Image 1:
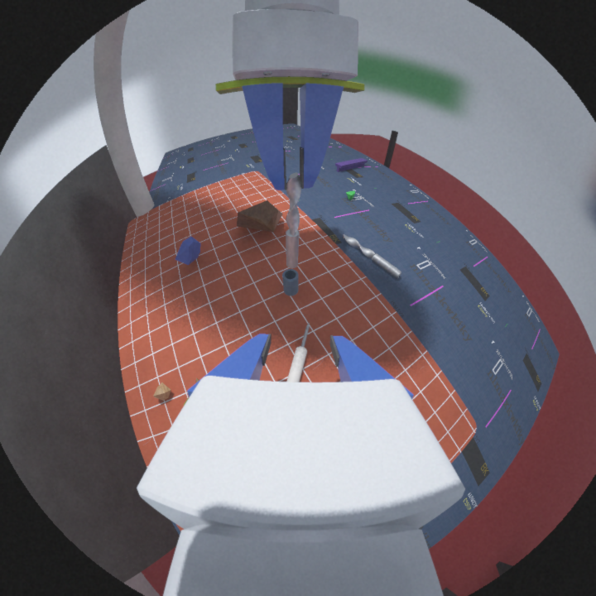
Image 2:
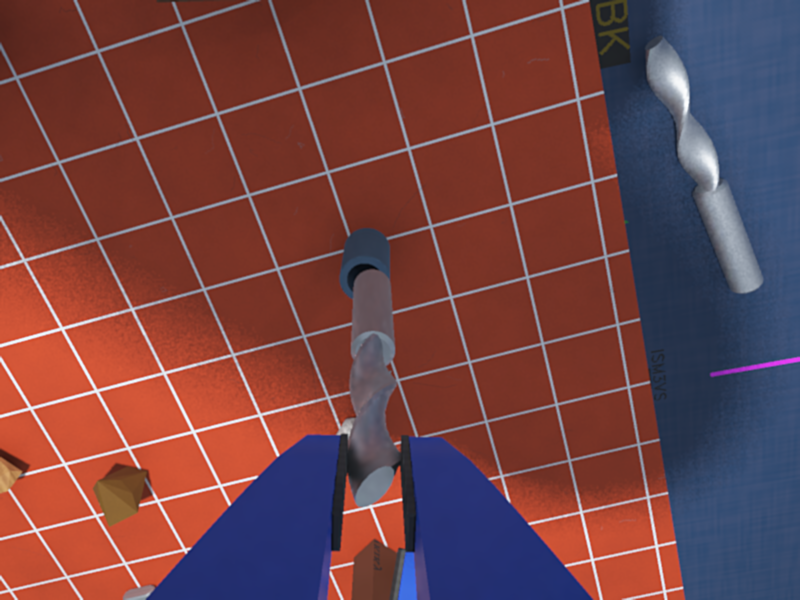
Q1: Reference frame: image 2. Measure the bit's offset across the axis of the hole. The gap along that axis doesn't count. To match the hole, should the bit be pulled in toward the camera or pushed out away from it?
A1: Pushed out

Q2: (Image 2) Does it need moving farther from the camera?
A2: Yes.

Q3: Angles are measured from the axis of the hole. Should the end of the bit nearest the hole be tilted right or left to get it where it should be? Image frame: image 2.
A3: right

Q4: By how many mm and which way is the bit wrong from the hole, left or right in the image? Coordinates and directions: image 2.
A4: 2.7 mm right

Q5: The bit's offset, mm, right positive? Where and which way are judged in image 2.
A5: 2.7 mm
